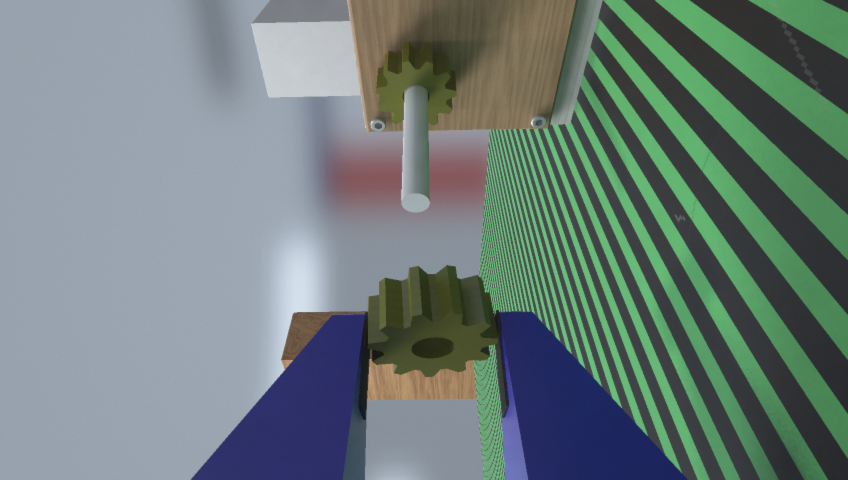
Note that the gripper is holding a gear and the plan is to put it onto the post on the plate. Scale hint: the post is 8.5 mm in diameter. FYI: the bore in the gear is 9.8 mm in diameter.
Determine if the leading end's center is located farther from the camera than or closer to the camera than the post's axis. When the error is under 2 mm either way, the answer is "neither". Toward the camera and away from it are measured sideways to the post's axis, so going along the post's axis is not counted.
closer
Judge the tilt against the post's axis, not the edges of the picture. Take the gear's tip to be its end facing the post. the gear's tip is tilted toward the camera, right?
no
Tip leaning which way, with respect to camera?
Away from the camera.
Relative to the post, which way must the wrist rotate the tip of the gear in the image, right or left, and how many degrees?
Right, 3.6 degrees
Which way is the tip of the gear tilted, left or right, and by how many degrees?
Left, 3.6 degrees
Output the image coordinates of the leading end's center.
(429, 301)
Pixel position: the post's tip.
(415, 203)
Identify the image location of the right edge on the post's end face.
(429, 203)
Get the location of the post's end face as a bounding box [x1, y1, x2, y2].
[401, 193, 429, 212]
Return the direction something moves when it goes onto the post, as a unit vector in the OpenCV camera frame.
[-0.01, -0.79, 0.62]
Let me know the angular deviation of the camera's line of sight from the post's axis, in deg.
47.8
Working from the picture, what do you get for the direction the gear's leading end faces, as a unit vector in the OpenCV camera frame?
[-0.07, -0.76, 0.64]
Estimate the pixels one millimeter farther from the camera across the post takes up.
2.3
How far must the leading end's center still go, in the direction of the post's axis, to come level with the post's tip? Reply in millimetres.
38.6 mm
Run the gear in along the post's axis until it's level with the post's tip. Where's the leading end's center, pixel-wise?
(427, 185)
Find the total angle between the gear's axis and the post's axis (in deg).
4.2
